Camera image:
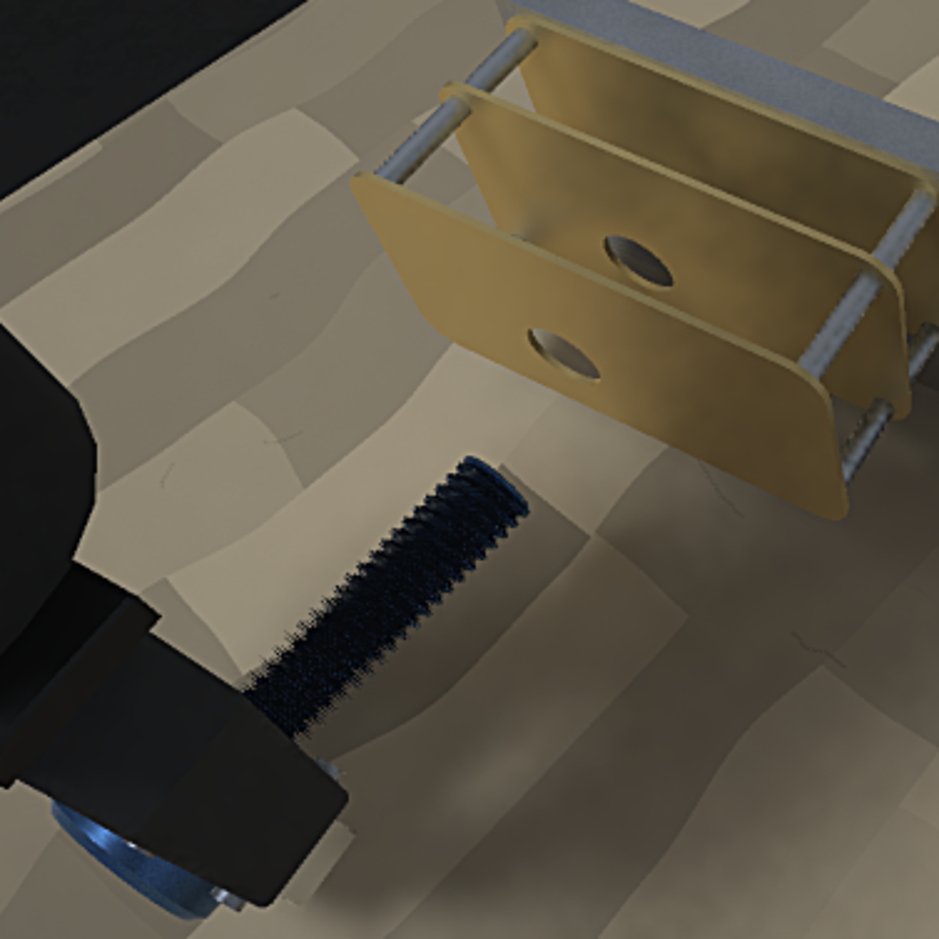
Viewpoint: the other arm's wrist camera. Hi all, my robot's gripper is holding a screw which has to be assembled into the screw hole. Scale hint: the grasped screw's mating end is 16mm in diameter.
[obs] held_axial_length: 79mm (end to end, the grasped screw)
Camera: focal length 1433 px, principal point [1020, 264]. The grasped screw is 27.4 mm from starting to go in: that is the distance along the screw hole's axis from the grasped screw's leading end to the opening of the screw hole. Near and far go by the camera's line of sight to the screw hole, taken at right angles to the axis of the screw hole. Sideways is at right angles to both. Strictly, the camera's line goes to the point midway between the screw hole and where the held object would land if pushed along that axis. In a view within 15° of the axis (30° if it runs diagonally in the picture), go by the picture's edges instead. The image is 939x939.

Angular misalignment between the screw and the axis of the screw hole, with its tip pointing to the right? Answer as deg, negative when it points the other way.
7
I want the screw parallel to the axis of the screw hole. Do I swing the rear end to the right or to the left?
Right
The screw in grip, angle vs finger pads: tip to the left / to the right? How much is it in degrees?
8° right
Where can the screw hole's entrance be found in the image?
[563, 356]
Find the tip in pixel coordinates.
[499, 483]
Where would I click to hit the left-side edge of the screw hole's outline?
[528, 330]
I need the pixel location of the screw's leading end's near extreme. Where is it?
[504, 477]
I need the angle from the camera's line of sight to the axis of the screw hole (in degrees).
71
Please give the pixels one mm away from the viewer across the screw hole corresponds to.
1.8
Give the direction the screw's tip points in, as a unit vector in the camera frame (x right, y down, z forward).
[0.55, -0.67, 0.50]
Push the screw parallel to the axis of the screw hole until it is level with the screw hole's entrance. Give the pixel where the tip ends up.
[589, 369]
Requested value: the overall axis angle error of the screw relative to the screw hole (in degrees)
8
